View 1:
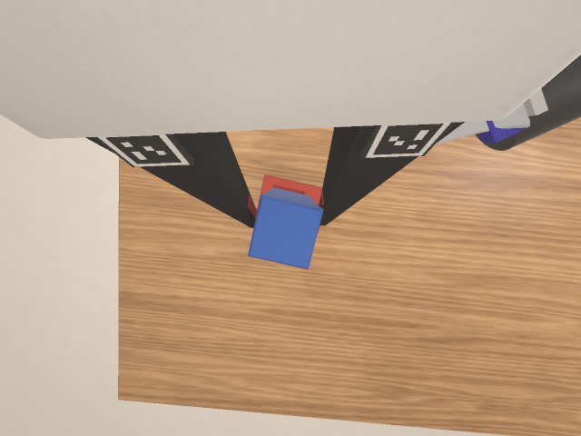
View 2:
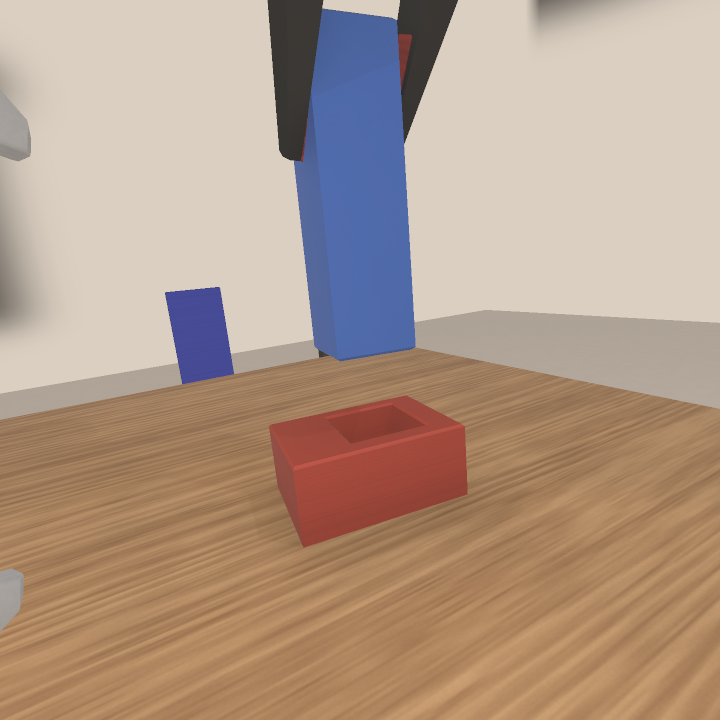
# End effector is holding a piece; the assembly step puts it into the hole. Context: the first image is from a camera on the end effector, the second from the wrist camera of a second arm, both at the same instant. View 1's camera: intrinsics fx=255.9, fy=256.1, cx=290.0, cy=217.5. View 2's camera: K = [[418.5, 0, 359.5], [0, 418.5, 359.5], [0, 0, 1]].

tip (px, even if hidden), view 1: [287, 208]
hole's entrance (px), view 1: [285, 204]
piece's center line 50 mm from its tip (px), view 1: [286, 215]
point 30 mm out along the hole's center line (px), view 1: [285, 207]
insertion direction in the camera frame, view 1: [0.00, -0.16, 0.99]
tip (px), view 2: [362, 349]
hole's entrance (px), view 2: [374, 420]
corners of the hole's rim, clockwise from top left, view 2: [326, 417], [391, 402], [427, 423], [351, 442]
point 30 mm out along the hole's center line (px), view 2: [368, 354]
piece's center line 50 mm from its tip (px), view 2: [352, 226]
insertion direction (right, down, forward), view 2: [0.09, 0.97, 0.21]
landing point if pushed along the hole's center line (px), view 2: [369, 421]
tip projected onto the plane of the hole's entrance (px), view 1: [287, 204]
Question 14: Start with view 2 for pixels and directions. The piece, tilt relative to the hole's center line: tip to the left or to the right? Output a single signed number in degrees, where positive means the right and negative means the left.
-0.4
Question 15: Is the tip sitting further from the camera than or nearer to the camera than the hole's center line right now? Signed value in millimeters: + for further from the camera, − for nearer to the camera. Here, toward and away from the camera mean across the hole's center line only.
-1
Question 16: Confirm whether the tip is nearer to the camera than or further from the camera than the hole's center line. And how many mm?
nearer, 1 mm
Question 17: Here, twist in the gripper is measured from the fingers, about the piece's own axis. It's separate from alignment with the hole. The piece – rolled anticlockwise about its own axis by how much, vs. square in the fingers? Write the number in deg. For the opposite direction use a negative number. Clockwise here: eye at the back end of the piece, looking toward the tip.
-15.3
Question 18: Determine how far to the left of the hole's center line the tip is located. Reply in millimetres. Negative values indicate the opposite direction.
2
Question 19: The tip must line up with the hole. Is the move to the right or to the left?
right
